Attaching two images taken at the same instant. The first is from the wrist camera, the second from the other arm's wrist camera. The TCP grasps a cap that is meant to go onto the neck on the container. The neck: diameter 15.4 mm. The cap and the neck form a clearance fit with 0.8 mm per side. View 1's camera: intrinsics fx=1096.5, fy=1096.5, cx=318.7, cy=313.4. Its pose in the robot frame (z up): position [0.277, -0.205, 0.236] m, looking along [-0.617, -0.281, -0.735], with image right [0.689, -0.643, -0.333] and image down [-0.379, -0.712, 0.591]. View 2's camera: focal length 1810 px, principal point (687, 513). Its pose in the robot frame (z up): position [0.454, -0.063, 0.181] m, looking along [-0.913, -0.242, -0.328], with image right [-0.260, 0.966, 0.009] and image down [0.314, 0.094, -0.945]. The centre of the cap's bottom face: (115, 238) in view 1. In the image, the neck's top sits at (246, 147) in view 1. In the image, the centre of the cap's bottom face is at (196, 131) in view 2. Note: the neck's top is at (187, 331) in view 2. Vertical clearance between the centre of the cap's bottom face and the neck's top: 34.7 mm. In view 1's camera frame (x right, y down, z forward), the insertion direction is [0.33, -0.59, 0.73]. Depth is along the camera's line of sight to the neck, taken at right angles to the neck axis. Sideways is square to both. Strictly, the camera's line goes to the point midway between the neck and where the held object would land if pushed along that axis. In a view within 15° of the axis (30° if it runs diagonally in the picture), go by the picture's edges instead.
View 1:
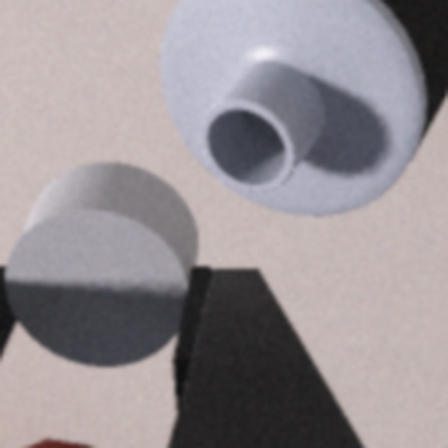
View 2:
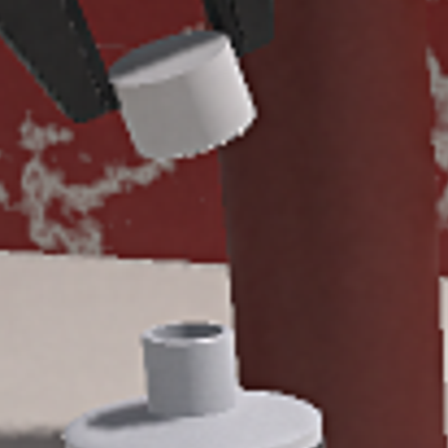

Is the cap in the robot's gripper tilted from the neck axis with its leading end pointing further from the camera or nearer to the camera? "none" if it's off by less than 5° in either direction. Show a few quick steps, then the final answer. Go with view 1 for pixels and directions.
Leading end at (115, 238)
10 mm back along its center line: (101, 278)
If it were straight, that would be at (74, 285)
The difference has a component of 17.8 px nearer to the camera
At about 5.88 px/mm, that's 17.8 / 5.88 = 3.0 mm
Its tail end leans asin(3.0 / 10) = 17° that way, so its leading end points further from the camera
Final answer: Further
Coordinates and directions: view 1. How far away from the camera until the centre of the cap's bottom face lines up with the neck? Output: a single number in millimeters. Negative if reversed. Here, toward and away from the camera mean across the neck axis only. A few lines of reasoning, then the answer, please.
View 1: leading end at (115, 238), neck at (246, 147)
View 2: leading end at (196, 131), neck at (187, 331)
Let g be the gap along the axis, d the offset away from view 1's camera, and s the offset to the right in view 1
s ≈ -5.6 mm
In view 1 it looks 18.5 mm out along the axis: 0.61 g + 0.79 d + 0.02 s = 18.5
In view 2 it looks 32.7 mm out along the axis: 0.97 g + 0.21 d + 0.08 s = 32.7
Solving: g = 34.9 mm, d = -3.4 mm
Final answer: +3.4
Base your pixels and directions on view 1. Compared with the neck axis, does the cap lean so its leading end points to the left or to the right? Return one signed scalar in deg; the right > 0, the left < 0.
-11
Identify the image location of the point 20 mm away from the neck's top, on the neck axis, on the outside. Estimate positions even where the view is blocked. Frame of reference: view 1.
(189, 219)
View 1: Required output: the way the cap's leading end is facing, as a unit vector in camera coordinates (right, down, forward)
[0.00, -0.52, 0.86]
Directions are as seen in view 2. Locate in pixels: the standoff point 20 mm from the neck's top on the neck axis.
(177, 216)
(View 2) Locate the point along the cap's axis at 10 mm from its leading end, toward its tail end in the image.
(174, 74)
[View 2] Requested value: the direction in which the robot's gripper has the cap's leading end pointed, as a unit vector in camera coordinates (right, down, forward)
[0.20, 0.79, 0.58]
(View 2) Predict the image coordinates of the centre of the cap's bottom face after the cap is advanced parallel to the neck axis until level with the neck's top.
(212, 337)
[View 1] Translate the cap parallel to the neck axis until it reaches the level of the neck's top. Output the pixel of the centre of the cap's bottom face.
(228, 108)
